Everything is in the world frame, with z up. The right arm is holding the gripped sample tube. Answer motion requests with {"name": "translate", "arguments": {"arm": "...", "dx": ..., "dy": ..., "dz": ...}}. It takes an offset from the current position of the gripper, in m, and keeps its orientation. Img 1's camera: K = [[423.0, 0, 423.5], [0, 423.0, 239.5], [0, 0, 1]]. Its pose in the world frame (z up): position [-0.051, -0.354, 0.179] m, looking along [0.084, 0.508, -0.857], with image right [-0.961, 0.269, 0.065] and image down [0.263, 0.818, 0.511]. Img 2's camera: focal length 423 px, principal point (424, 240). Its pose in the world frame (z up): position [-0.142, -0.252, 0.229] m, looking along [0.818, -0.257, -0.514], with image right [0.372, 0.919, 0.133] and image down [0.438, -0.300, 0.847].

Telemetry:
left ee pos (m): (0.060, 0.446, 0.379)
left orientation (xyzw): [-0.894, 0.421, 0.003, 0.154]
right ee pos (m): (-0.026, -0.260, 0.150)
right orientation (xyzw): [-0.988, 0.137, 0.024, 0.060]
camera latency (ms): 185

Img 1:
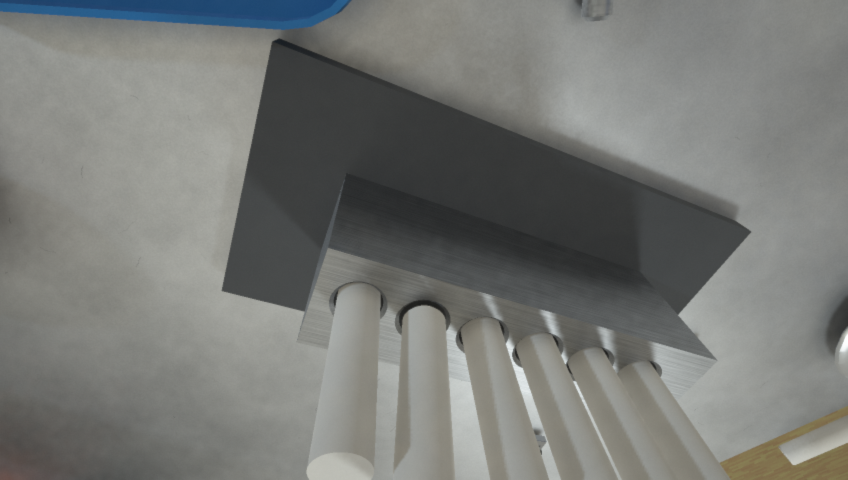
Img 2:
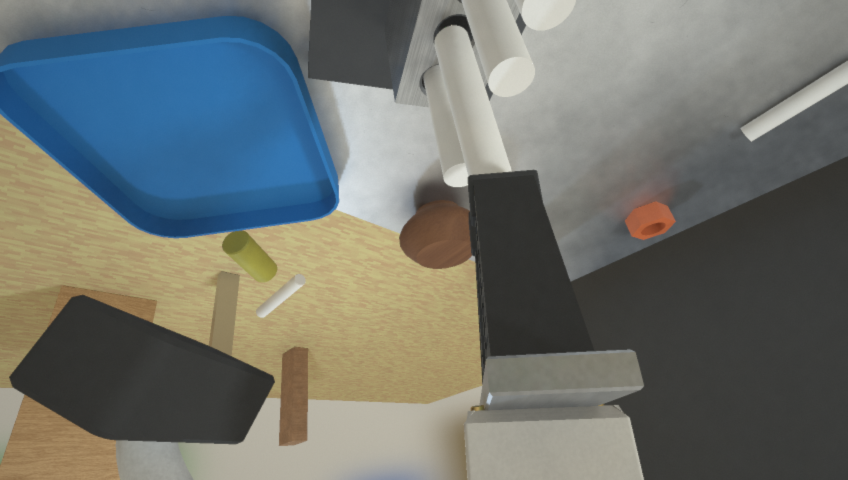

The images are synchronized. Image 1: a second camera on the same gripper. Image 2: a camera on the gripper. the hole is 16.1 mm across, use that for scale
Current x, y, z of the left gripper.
(0.060, 0.446, 0.379)

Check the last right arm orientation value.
[-0.988, 0.137, 0.024, 0.060]

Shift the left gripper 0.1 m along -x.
{"name": "translate", "arguments": {"arm": "left", "dx": -0.100, "dy": 0.000, "dz": 0.000}}
